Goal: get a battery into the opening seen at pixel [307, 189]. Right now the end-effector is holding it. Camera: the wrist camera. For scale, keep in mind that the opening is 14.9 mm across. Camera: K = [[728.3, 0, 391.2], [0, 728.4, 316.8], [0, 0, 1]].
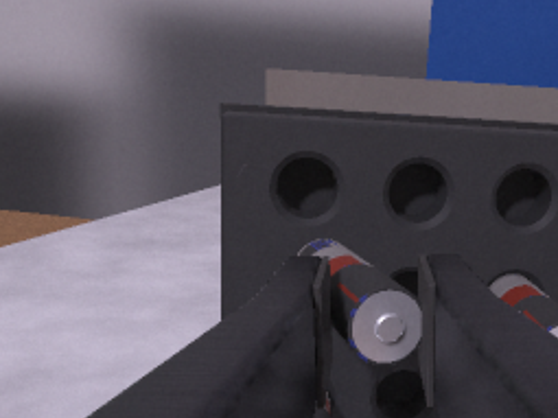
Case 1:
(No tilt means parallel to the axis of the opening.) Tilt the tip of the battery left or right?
Right

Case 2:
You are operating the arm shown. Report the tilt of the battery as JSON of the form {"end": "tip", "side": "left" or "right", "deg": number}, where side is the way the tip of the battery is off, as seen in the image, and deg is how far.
{"end": "tip", "side": "left", "deg": 10}

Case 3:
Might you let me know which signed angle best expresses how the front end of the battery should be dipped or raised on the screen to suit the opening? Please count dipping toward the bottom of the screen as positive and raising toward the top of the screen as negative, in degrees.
-2°

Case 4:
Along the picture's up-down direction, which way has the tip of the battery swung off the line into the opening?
Downward
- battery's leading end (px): [323, 268]
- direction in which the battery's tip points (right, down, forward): [-0.31, -0.26, 0.91]
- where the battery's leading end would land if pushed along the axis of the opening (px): [320, 258]

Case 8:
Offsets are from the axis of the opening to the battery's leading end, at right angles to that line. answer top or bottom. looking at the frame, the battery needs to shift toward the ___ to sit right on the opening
top

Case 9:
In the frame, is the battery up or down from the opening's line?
It's down from the line in the frame.
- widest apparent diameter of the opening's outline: 62 px
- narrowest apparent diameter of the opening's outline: 61 px
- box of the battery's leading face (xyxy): [293, 238, 352, 298]

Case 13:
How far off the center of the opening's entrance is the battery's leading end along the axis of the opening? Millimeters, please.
Hard to tell when looking along the axis: probably 6 to 25 mm. A side view would help.
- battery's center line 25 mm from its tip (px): [350, 293]
